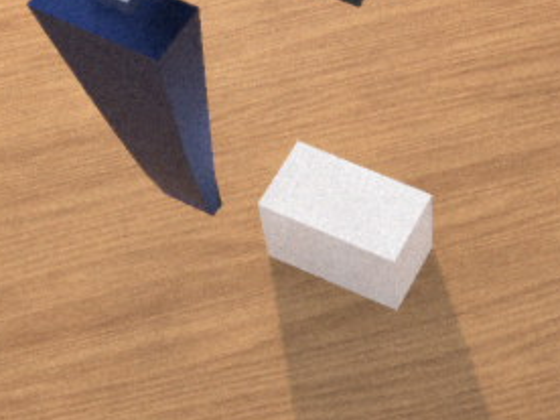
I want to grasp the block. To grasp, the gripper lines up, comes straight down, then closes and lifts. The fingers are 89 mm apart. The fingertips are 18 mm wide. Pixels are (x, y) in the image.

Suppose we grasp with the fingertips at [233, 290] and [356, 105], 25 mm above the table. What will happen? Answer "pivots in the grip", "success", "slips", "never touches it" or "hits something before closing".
success
